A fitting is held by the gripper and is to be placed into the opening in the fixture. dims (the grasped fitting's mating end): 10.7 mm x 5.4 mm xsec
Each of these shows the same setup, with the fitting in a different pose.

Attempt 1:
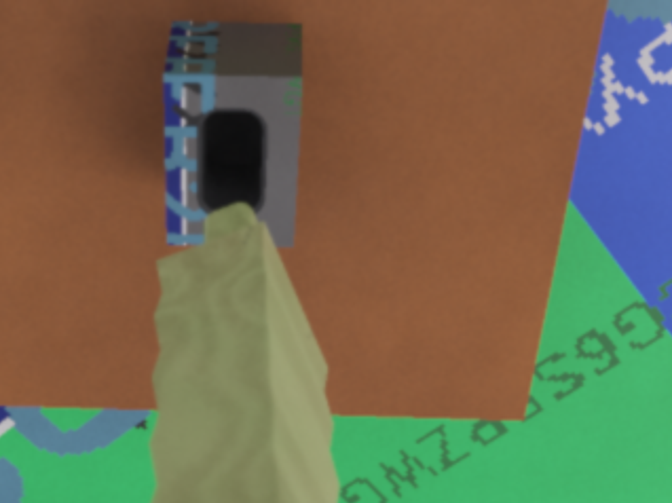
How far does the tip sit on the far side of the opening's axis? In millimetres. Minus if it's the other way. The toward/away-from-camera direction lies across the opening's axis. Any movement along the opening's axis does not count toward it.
1

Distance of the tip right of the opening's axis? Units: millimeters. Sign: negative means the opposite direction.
2

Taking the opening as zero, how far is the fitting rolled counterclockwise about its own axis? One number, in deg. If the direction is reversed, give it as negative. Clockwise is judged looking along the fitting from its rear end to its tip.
23
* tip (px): (242, 246)
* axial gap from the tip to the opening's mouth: 16 mm

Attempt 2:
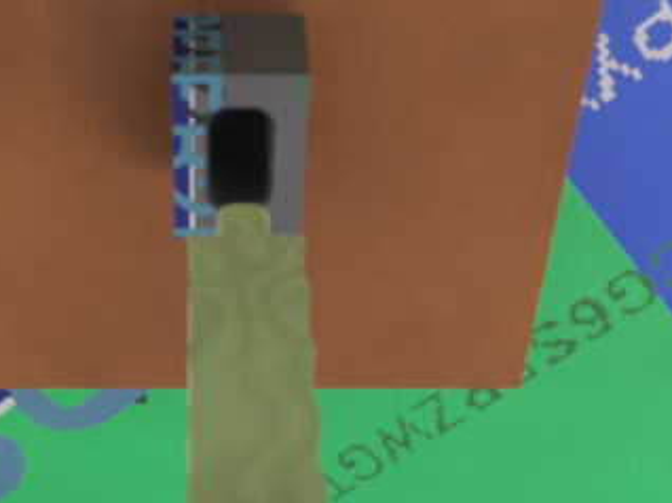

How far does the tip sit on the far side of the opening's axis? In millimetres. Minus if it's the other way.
0

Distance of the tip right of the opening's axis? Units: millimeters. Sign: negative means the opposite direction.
0

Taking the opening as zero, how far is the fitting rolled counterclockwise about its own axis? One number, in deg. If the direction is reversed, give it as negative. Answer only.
0
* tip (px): (242, 246)
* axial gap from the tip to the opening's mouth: 18 mm

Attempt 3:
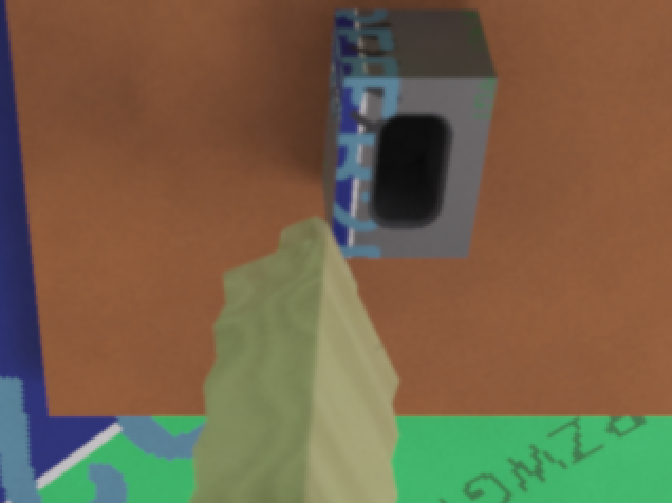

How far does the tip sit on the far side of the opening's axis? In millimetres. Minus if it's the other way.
7

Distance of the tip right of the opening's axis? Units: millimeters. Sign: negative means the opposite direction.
-11

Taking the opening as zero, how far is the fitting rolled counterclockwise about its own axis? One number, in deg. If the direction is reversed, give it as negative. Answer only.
27
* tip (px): (319, 260)
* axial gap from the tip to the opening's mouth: 3 mm

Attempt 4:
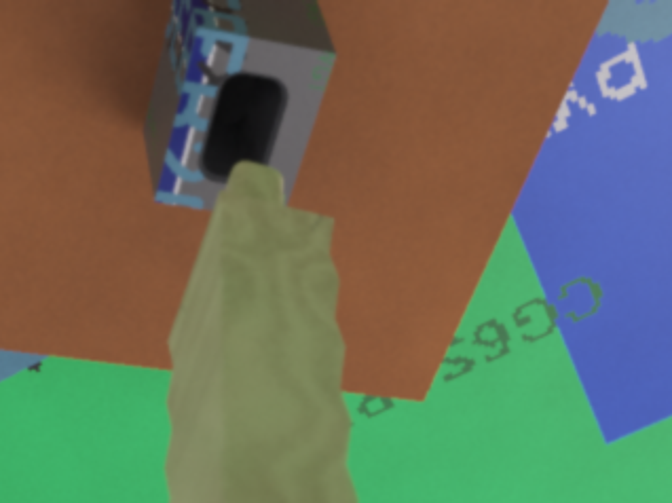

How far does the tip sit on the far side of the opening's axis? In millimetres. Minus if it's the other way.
1

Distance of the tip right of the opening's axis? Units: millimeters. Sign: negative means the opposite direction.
-2

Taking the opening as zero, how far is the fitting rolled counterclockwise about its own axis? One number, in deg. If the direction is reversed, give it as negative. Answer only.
-2
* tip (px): (245, 205)
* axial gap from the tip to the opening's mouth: 12 mm

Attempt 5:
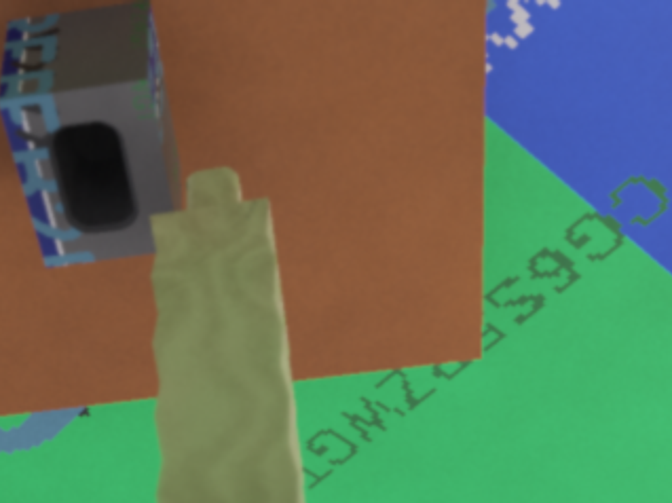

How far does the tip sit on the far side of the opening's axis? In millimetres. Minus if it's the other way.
2

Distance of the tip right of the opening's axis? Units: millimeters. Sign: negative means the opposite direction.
13

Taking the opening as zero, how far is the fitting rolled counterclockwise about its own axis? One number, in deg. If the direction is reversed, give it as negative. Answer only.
0
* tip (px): (217, 211)
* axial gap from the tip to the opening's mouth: 2 mm

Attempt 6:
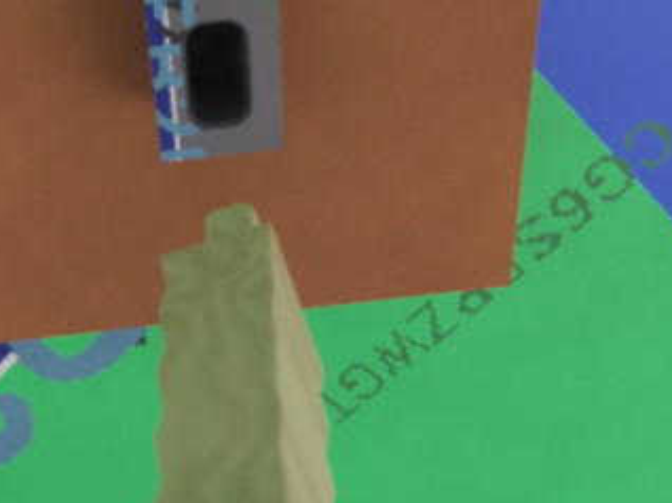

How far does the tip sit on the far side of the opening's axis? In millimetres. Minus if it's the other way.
5

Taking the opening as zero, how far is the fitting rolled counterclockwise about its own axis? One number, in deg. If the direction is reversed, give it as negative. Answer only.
15
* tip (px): (242, 246)
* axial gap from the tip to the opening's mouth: 29 mm

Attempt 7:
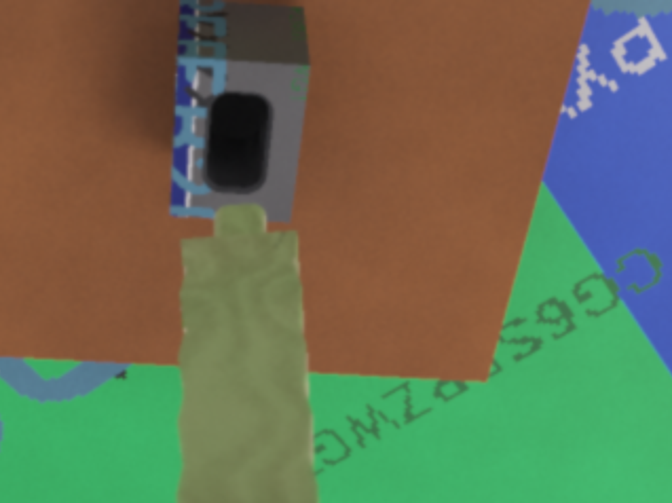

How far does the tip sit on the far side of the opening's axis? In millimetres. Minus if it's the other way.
-2

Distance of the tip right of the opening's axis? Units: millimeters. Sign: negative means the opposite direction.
0

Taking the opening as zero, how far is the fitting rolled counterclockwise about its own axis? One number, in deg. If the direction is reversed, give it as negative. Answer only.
9
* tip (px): (242, 246)
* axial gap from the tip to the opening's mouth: 25 mm

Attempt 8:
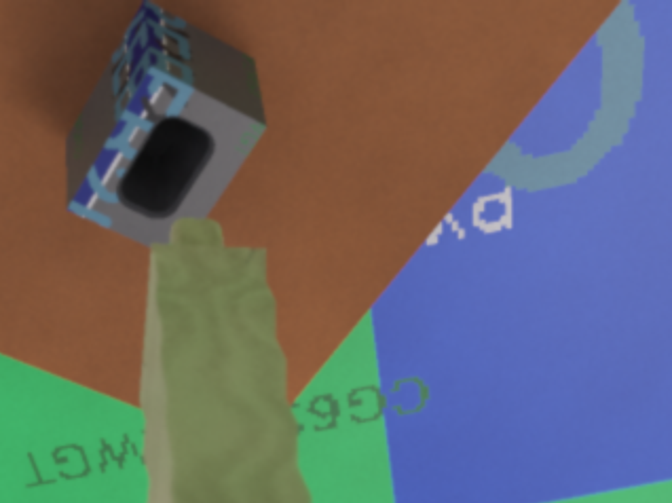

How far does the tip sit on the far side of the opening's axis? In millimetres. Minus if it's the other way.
0

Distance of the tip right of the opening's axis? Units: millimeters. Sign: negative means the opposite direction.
2

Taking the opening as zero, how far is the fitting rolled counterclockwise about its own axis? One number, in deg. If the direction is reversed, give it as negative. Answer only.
25
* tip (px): (192, 260)
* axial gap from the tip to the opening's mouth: 19 mm
